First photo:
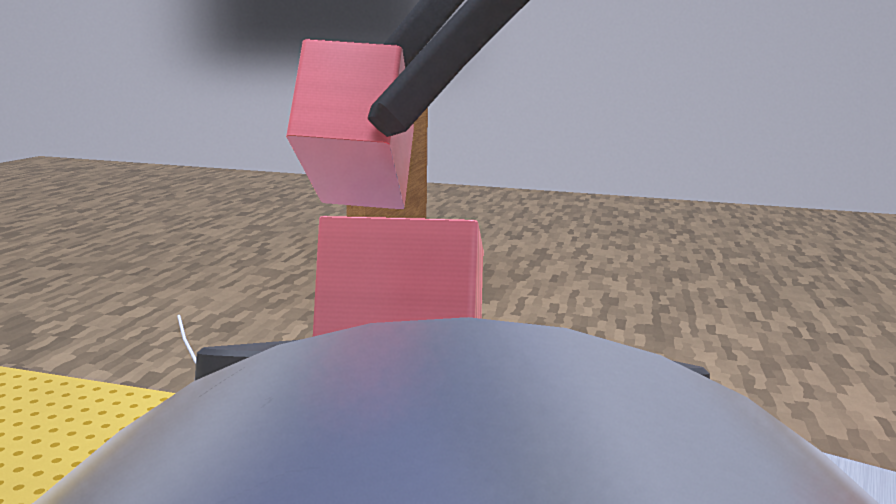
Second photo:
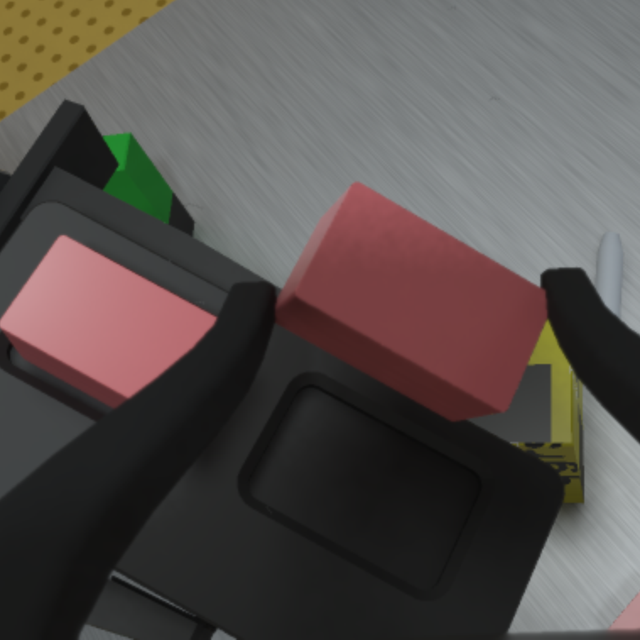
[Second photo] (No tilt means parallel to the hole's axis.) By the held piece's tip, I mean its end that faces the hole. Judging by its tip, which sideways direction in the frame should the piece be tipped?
Right

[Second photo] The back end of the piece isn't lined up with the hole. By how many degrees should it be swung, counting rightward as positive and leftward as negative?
-9.0°

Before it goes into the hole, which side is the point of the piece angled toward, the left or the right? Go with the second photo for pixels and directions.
It's angled toward the left.

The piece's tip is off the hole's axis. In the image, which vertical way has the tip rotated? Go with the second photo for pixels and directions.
Up

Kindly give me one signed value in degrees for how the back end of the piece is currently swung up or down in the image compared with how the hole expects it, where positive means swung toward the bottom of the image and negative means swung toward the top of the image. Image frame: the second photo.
+7.4°

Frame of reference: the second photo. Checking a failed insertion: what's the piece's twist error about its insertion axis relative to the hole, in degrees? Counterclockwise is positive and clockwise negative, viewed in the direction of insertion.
2.1°

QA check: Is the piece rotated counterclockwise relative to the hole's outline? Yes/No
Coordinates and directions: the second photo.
Yes

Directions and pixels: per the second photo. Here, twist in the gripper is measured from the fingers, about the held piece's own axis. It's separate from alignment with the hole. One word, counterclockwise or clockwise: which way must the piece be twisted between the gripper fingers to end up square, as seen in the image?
counterclockwise

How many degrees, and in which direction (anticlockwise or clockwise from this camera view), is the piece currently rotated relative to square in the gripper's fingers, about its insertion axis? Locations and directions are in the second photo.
29.0°, clockwise

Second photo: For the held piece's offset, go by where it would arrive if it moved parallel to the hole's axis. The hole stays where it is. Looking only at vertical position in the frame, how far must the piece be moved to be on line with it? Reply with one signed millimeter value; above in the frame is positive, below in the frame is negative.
-20.8 mm
